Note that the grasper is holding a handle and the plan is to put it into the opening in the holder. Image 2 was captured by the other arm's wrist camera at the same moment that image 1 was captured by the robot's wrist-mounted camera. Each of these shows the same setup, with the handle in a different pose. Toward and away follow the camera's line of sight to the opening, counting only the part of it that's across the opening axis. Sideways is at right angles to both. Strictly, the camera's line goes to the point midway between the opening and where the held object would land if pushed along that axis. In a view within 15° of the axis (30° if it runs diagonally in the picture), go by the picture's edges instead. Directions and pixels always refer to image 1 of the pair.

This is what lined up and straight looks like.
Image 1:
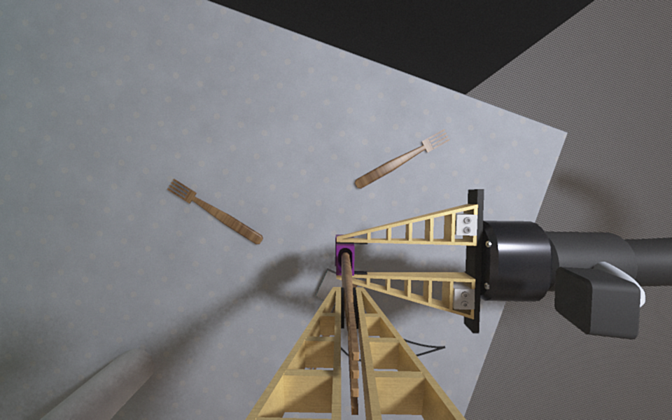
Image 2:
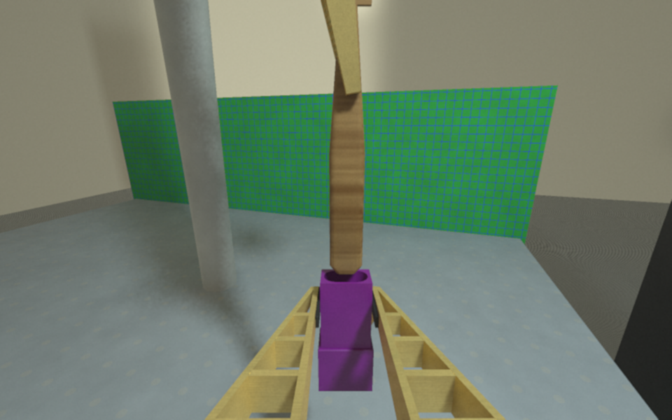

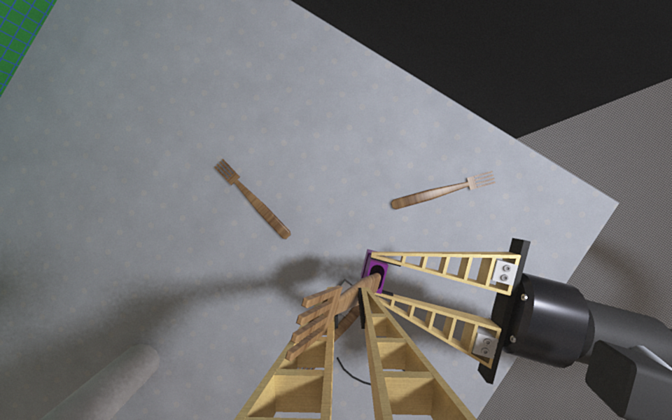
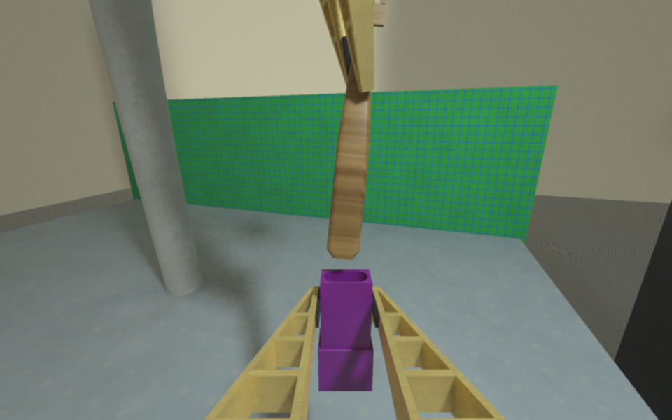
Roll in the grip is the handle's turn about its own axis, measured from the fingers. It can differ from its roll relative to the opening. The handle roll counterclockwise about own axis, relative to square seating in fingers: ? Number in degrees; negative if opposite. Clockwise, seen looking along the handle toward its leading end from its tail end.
-17

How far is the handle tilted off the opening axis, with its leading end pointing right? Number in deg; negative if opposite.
12
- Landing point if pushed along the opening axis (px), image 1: (375, 279)
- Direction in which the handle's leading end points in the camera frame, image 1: [0.29, 0.15, 0.95]

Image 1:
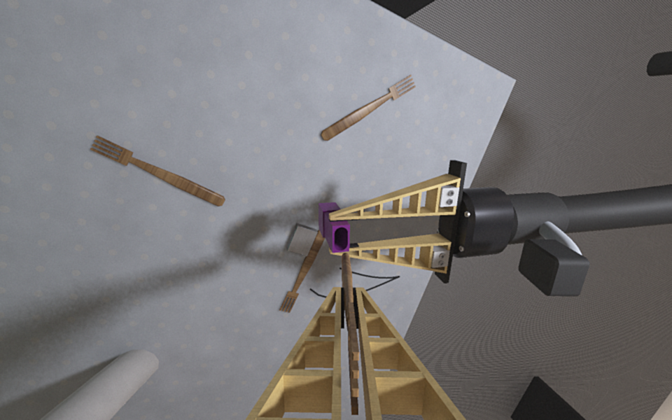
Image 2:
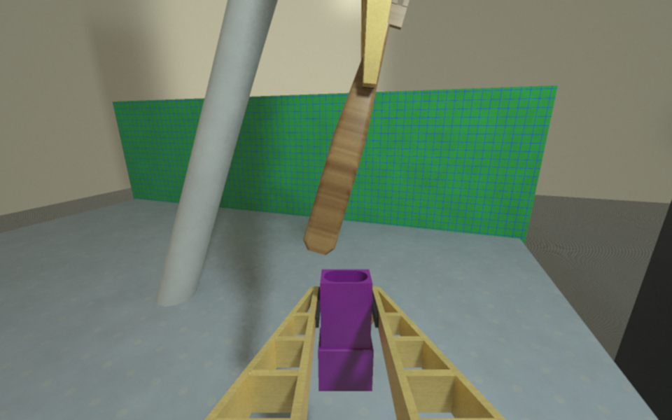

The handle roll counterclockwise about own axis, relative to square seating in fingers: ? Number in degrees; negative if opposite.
0

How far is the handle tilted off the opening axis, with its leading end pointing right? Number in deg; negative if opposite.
5
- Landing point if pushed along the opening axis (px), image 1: (341, 254)
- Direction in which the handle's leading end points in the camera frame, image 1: [0.01, -0.04, 1.00]
